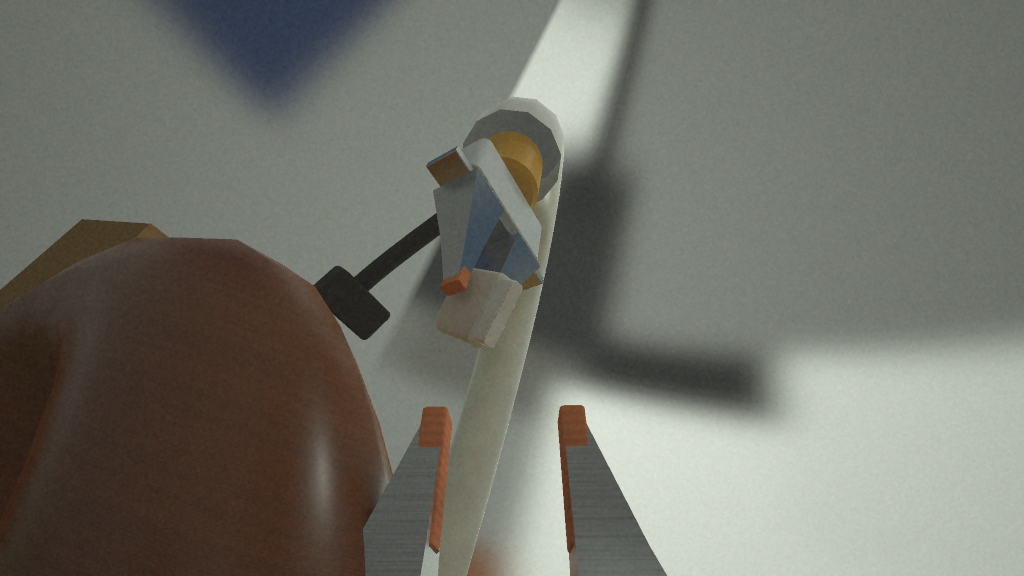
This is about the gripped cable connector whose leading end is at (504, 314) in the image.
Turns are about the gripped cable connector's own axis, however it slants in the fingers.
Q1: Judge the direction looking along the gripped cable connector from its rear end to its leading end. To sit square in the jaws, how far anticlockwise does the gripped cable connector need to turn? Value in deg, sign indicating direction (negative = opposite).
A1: 16

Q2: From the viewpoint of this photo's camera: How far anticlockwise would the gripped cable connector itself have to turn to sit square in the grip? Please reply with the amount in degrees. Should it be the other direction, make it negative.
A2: -16

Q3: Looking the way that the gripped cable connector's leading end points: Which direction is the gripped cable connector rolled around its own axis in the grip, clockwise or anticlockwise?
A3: Clockwise
